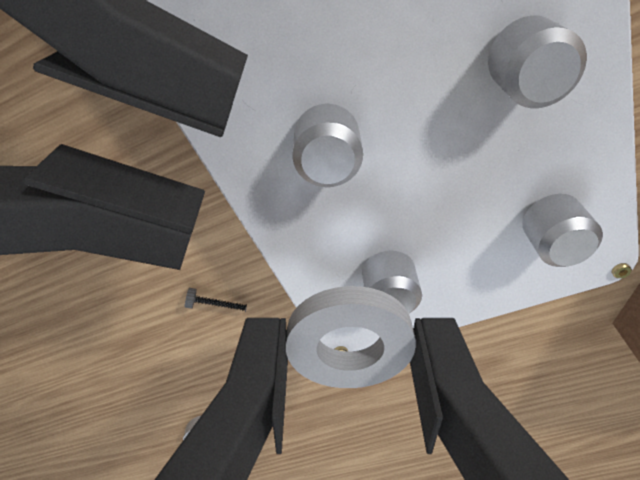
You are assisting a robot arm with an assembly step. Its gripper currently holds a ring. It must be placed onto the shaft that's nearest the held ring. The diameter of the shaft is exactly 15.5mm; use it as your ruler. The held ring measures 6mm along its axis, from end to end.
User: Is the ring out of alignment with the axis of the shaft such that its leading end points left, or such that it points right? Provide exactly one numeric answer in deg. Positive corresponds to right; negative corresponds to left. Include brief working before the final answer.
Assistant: Leading end at (349, 330)
10 mm back along its center line: (351, 362)
If it were straight, that would be at (351, 362)
The difference has a component of 0.5 px left
At about 4.22 px/mm, that's 0.5 / 4.22 = 0.1 mm
Its tail end leans asin(0.1 / 10) = 1° that way, so its leading end points right
Final answer: 1
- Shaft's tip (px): (394, 303)
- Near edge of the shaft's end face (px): (393, 287)
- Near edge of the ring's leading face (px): (340, 285)
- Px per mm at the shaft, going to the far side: 2.7
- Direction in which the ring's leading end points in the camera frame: [0.00, -0.61, 0.79]
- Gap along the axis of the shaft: 9.3 mm
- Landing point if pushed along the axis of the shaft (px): (347, 304)
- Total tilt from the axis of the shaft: 2°
